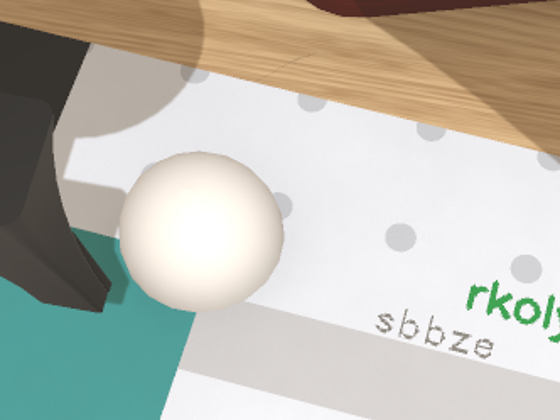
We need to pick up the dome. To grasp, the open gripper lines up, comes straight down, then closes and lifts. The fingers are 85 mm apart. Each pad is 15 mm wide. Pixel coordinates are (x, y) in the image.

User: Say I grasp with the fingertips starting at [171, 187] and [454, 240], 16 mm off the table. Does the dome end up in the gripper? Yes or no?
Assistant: No
